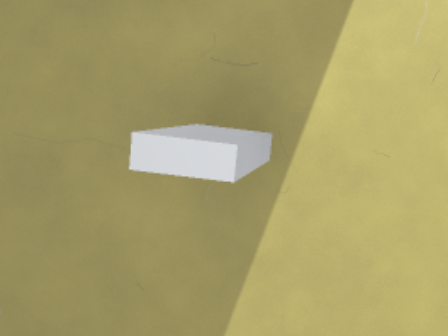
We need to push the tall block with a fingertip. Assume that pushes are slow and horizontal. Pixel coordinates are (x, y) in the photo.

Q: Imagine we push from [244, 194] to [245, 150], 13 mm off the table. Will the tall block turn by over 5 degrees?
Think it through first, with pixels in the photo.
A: In the photo, it goes mostly up.
The center of mass is at [212, 148]. Projected to the push's height, it's at [226, 144].
The push's line passes right of the center of mass.
Pushing up, right of the center of mass, turns it counterclockwise.
Answer: Yes.
